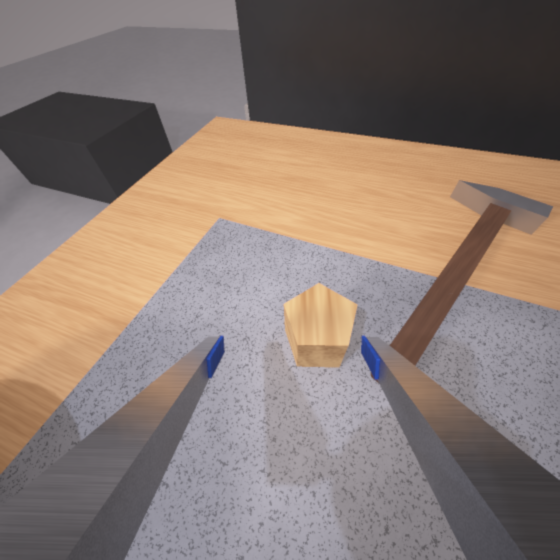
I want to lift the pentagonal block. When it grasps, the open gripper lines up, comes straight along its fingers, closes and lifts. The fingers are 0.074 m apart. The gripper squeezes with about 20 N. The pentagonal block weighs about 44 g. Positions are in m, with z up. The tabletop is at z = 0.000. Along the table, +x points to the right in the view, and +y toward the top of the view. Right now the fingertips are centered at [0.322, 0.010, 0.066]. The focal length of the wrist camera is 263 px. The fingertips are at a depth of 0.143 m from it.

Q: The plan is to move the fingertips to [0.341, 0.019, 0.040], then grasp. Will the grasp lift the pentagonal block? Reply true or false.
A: false

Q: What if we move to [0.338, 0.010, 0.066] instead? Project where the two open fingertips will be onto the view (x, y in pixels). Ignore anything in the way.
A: [254, 343] and [392, 343]

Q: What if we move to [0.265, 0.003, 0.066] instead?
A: [117, 357] and [254, 358]

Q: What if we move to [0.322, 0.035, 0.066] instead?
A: [231, 304] and [354, 304]

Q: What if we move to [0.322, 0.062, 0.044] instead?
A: [239, 288] and [341, 288]
